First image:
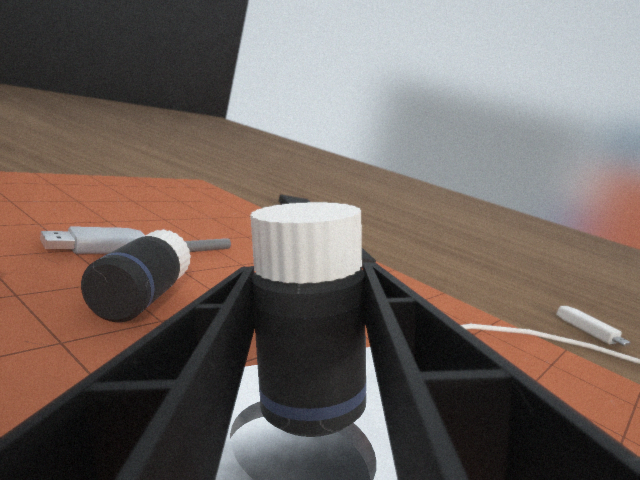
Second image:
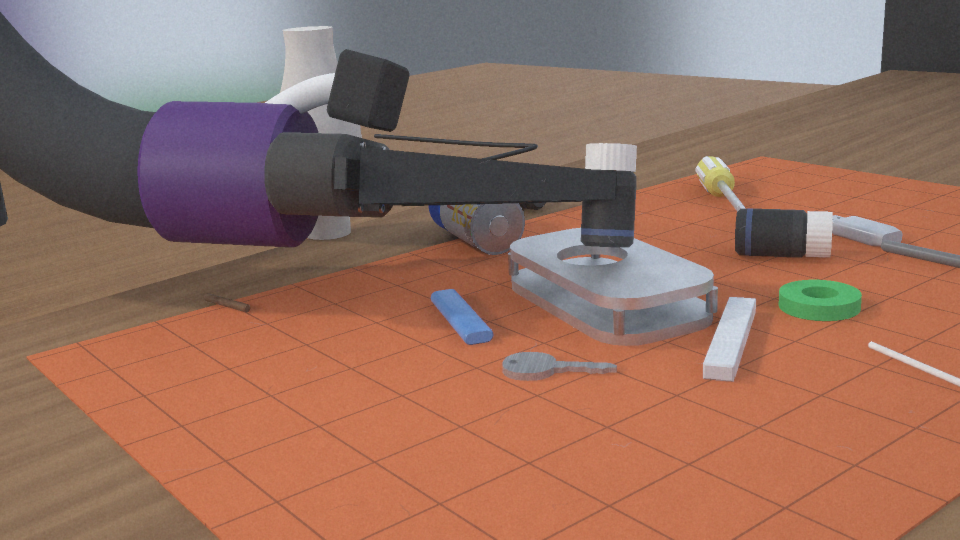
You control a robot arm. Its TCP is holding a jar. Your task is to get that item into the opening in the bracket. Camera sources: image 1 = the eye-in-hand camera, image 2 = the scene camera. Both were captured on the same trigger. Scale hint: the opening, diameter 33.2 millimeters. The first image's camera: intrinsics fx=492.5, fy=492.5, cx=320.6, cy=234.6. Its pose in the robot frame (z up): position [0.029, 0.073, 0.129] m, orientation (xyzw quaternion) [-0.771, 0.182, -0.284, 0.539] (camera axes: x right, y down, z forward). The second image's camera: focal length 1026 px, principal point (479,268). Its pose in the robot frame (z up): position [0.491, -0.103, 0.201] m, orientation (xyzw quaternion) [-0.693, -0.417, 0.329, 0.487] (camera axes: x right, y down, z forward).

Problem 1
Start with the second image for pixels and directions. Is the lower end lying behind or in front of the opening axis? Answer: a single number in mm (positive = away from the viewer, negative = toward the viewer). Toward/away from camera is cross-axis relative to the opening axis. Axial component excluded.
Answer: -2
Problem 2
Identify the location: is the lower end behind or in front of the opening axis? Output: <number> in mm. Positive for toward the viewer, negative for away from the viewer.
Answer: 2
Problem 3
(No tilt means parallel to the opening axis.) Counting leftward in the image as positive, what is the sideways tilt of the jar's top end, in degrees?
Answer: -4°
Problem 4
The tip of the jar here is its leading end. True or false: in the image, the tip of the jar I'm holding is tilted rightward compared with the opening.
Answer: False
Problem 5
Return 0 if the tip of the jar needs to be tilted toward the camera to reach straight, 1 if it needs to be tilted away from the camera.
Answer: 1
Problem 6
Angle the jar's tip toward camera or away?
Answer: away
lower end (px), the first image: (313,409)
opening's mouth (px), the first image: (304,443)
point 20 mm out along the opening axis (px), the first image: (326,365)
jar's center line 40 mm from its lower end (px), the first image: (307,243)
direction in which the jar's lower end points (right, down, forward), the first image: [0.03, 0.97, 0.23]
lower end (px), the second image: (606,246)
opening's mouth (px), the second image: (592,254)
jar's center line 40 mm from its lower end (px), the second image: (610,160)
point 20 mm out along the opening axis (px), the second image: (591,213)
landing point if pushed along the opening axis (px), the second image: (606,255)
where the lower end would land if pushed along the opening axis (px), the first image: (309,424)
